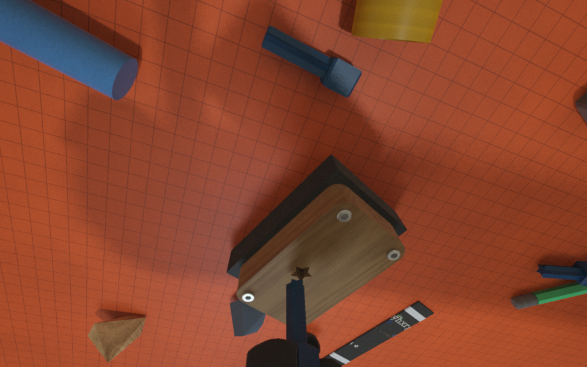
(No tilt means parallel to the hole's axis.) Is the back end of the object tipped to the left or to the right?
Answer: left
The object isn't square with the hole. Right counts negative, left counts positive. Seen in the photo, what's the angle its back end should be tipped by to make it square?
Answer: -2.2°
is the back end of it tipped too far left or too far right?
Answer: left
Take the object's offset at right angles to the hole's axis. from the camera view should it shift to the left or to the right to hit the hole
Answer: to the right
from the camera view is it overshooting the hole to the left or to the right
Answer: to the left
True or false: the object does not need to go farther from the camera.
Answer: True
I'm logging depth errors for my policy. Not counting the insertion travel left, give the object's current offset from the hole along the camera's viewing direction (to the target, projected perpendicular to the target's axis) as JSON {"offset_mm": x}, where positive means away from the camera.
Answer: {"offset_mm": 1}
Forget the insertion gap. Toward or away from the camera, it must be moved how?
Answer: Toward the camera
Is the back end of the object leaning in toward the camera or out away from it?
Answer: away
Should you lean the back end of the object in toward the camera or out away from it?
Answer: toward
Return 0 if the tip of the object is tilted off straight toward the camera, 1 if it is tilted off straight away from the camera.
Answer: 0
